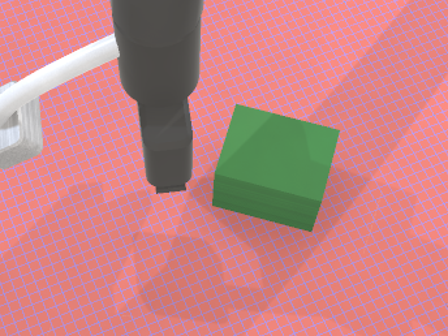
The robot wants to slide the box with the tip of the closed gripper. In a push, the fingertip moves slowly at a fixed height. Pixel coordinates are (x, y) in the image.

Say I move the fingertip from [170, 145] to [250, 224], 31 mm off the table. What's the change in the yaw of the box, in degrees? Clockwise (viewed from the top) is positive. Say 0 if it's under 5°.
-46
